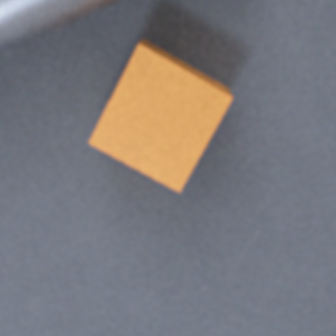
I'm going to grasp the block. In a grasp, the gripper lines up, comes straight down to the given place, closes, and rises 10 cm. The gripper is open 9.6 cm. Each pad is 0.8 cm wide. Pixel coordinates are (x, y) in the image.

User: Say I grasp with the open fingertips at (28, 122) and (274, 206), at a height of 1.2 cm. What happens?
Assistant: It's held firmly, and lifts cleanly.
